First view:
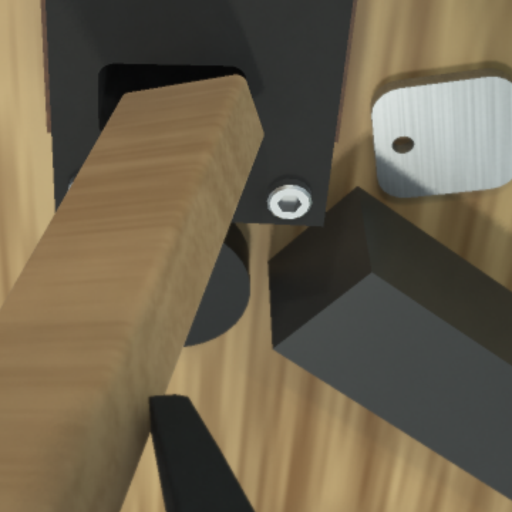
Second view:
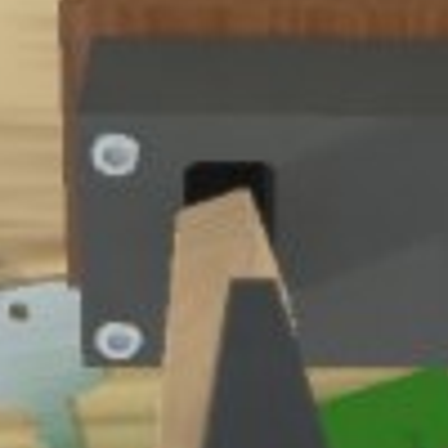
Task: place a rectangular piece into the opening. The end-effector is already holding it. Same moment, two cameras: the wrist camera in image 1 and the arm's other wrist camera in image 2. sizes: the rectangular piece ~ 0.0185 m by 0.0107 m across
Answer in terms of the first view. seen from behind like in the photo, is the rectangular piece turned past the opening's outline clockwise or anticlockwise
anticlockwise
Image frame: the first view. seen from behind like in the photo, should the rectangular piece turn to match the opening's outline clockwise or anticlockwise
clockwise
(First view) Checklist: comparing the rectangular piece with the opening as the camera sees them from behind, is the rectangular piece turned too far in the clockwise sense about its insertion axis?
No
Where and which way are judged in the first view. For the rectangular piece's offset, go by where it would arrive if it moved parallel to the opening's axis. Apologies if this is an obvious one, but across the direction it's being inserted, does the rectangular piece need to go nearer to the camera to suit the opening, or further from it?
further
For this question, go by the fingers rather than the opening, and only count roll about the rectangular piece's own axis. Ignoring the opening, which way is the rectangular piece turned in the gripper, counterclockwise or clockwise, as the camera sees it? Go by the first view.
It's turned counterclockwise in the gripper.
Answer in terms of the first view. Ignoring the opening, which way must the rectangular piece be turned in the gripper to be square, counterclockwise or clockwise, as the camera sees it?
It must be turned clockwise in the gripper.
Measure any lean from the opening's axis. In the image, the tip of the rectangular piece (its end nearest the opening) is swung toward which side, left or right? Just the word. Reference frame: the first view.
right
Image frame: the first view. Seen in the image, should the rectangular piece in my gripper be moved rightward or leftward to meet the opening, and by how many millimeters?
Leftward, 3.0 mm
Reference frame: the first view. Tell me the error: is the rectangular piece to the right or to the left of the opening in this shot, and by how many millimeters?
To the right, 3.0 millimeters
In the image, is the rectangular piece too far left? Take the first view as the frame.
No
